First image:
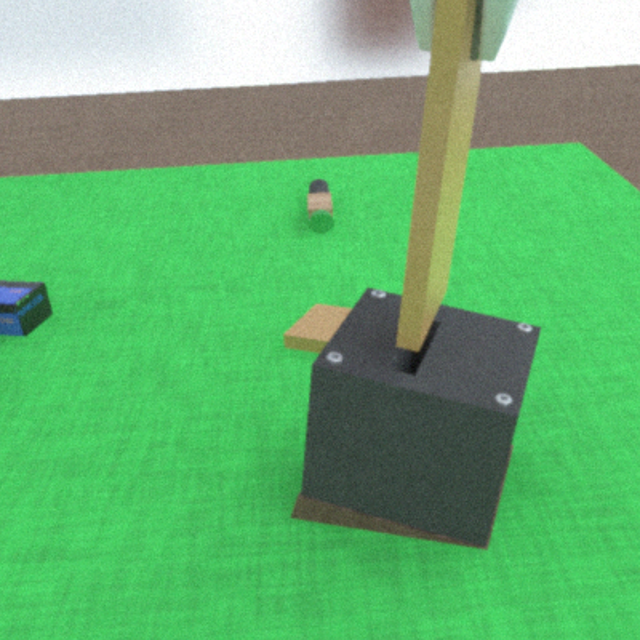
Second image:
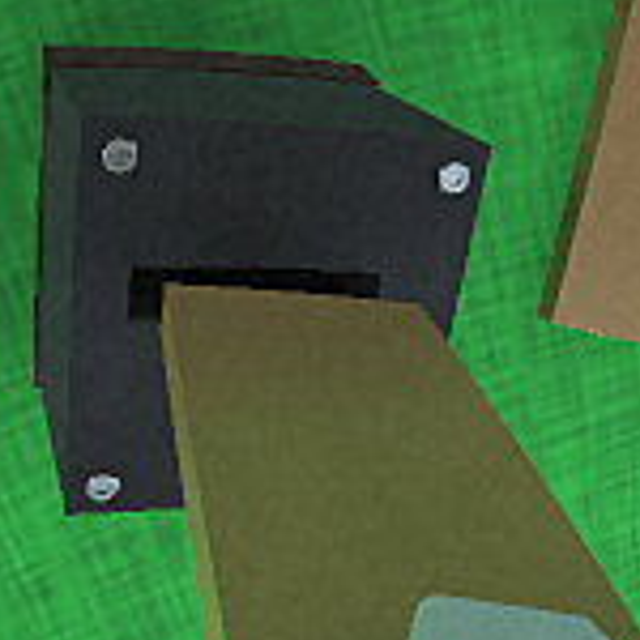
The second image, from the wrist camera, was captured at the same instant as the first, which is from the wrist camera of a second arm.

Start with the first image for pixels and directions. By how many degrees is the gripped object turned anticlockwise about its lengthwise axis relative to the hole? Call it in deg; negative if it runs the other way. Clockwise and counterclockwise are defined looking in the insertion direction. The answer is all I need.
-1
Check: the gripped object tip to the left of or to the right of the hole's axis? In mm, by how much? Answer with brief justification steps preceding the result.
Tip at (422, 317), hole at (416, 344)
Gap along the axis ≈ 8.3 mm
Pushed straight in, it lands at (418, 340)
Its miss has a component of 1.6 px to the right
Scale that way ≈ 3.09 px/mm
Offset = 1.6 / 3.09 = 0.5 mm
Answer: Right, 0.5 mm
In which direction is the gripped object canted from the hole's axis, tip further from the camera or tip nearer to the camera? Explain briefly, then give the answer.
If it were straight, the gripped object would be seen about 63° from end-on
It's seen about 56° from end-on
Its tail end leans 63 - 56 = 7° nearer to the camera, so its tip points further from the camera
Answer: Further
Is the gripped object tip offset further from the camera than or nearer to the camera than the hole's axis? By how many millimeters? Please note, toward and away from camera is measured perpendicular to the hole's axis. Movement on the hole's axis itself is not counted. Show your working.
The first image: tip at (422, 317), hole at (416, 344)
The second image: tip at (292, 314), hole at (257, 294)
Let g be the gap along the axis, d the offset away from the first image's camera, and s the offset to the right in the first image
s ≈ 0.5 mm
In the first image it looks 8.6 mm out along the axis: 0.87 g + 0.49 d = 8.6
In the second image it looks 2.2 mm across the axis (right is positive): 0.86 d - 0.51 s = 2.2
Solving: g = 8.3 mm, d = 2.9 mm
Answer: Further, 2.9 mm
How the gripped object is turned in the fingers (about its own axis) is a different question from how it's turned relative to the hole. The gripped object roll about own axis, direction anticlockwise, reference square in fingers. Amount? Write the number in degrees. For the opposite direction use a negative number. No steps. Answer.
0
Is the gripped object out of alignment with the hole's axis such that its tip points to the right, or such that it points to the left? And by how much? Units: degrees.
Right, 1 degree
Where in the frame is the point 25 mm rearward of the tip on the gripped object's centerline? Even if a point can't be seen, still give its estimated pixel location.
(432, 249)
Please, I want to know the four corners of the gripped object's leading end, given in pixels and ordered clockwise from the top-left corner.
(426, 286), (446, 291), (418, 352), (396, 346)
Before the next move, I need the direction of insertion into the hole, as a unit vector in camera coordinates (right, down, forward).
[-0.11, 0.83, 0.55]
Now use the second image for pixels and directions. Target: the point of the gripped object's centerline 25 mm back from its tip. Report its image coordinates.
(323, 387)
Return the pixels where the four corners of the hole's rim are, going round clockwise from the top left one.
(132, 267), (381, 273), (372, 322), (128, 319)
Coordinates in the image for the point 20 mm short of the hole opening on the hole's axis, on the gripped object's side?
(295, 345)
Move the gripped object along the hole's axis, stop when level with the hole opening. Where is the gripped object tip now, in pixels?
(276, 294)
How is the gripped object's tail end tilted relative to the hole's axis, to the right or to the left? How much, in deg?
Left, 7 degrees
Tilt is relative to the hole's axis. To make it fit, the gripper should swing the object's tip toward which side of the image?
Left
